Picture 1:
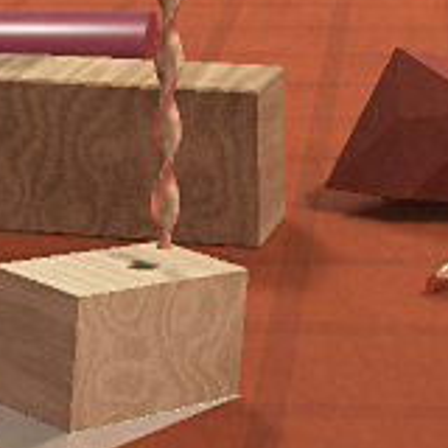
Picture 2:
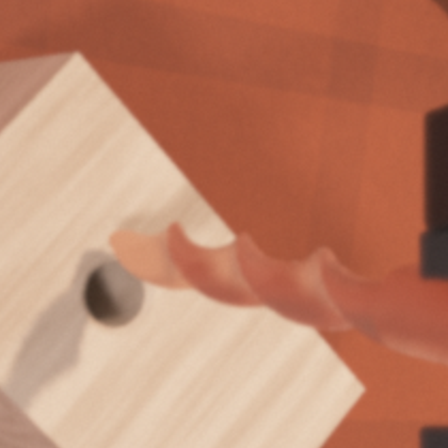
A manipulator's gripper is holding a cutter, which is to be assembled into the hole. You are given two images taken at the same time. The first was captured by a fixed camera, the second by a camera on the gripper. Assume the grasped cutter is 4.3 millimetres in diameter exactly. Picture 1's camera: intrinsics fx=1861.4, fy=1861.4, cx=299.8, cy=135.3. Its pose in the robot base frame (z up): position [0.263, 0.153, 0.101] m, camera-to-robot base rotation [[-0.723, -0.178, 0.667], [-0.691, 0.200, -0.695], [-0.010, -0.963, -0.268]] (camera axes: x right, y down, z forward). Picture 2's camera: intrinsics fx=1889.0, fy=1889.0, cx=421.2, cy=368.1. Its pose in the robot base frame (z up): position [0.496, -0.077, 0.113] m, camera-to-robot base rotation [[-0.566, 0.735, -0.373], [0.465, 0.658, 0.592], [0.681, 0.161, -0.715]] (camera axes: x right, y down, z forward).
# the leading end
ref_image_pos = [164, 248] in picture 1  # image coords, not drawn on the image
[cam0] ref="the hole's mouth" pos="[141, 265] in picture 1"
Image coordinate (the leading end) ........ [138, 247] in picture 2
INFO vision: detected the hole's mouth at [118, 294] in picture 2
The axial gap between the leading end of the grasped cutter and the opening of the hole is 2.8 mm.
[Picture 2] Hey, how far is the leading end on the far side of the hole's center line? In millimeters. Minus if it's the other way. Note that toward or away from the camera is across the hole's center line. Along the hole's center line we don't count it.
-0.2
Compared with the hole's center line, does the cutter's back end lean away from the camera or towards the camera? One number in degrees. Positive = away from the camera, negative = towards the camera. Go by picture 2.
-9
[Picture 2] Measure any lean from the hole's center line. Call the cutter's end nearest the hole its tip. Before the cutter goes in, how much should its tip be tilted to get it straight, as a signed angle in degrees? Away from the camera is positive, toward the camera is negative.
-9°
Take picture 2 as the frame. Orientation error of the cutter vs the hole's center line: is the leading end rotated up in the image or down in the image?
up
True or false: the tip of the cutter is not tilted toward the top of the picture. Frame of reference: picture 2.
False
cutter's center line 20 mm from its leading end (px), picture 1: [167, 111]
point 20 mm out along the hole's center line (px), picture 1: [151, 130]
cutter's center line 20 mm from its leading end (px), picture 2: [262, 275]
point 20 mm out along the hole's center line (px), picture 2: [286, 307]
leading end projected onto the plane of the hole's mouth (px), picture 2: [117, 247]
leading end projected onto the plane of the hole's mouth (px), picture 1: [162, 267]
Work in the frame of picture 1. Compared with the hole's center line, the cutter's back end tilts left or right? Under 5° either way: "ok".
ok
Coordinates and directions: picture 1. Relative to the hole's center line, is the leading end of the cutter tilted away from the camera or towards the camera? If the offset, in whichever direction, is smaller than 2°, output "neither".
towards
